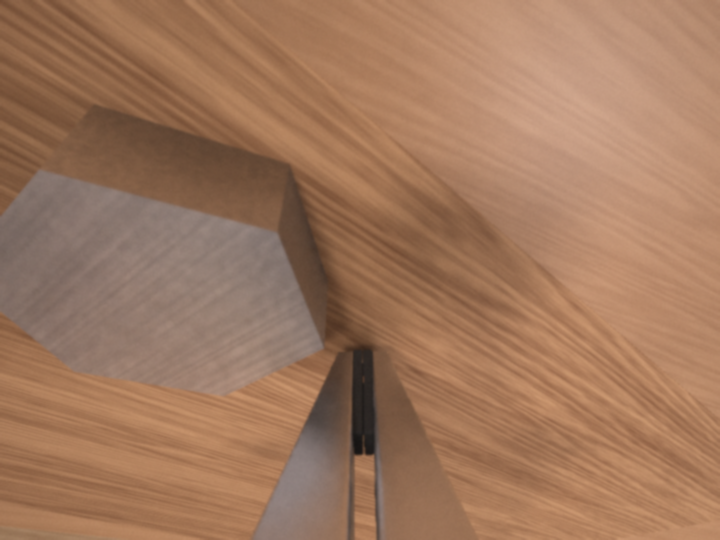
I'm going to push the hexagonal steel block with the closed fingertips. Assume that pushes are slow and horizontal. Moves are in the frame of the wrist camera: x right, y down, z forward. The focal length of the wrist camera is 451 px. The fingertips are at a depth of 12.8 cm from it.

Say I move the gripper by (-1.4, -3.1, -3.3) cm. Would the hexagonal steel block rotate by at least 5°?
Yes.

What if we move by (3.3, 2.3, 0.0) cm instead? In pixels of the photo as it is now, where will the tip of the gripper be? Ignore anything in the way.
(478, 444)

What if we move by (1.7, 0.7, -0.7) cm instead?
(425, 395)
